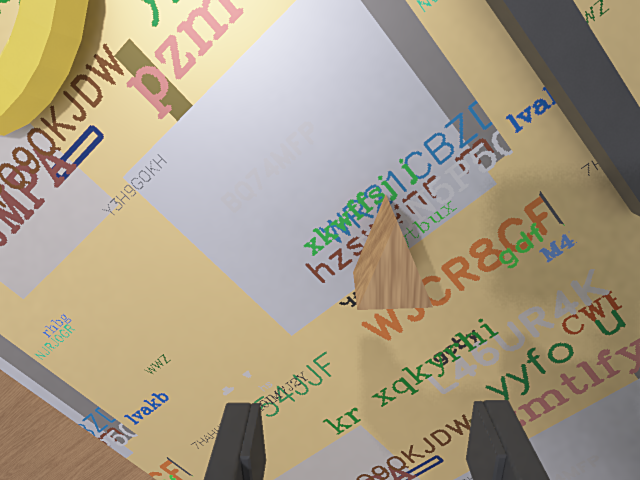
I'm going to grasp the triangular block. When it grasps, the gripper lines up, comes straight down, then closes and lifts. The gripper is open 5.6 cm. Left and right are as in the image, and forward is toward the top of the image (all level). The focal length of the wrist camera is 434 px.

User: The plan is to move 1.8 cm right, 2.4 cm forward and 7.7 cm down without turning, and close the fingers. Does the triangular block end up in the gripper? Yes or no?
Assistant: No

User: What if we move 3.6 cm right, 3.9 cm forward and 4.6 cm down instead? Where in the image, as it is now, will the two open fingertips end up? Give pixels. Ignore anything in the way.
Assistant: (381, 239) and (550, 235)

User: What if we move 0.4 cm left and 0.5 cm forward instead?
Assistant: (246, 416) and (455, 414)

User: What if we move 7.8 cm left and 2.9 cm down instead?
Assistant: (46, 360) and (209, 358)

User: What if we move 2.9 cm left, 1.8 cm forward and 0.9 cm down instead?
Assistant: (159, 356) and (360, 353)

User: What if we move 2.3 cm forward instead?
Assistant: (259, 363) and (481, 360)

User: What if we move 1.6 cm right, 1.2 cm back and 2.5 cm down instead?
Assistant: (321, 400) and (489, 398)
